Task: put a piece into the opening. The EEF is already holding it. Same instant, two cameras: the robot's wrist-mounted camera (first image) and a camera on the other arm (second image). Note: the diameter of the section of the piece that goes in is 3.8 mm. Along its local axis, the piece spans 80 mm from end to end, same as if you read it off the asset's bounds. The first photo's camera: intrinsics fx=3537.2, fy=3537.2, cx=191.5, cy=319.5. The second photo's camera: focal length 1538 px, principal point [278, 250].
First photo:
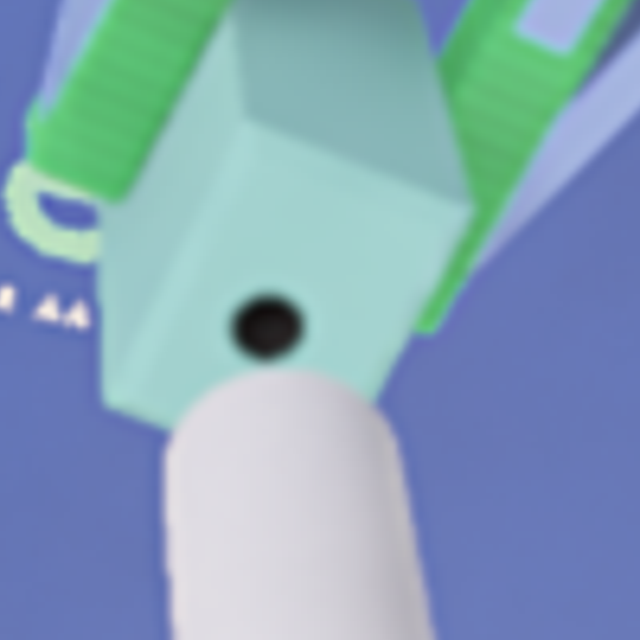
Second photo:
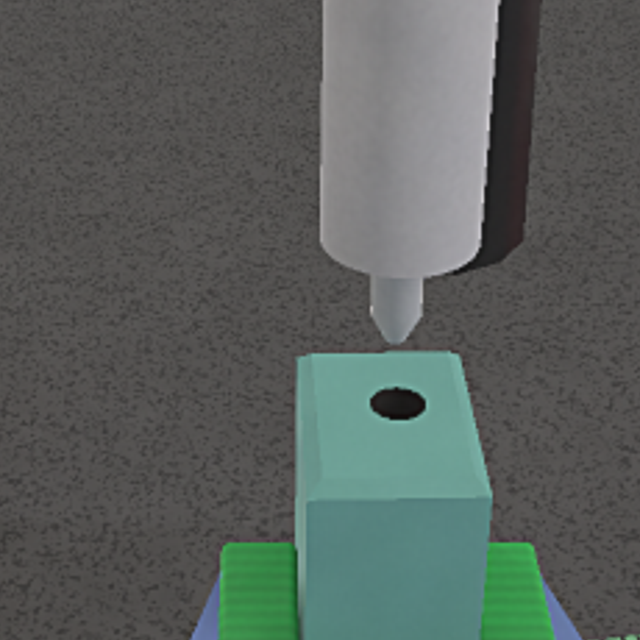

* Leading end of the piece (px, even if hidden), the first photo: [271, 391]
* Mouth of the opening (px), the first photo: [267, 327]
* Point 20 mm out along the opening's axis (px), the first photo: [291, 514]
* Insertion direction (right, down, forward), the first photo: [-0.04, -0.45, 0.89]
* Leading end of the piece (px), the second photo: [394, 338]
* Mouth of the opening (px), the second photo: [397, 403]
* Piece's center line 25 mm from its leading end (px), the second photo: [409, 26]
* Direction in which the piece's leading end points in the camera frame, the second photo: [0.00, 0.87, 0.50]
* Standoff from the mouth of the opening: 0.54 cm
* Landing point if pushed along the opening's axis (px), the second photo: [392, 396]
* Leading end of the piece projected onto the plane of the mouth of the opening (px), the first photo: [265, 345]
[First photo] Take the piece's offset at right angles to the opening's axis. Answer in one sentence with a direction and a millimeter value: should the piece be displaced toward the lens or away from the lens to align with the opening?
It should be displaced 1.0 mm toward the lens.
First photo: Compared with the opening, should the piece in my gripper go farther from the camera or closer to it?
It should go closer to the camera.
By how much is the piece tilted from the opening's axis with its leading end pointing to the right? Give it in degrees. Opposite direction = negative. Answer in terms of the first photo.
0
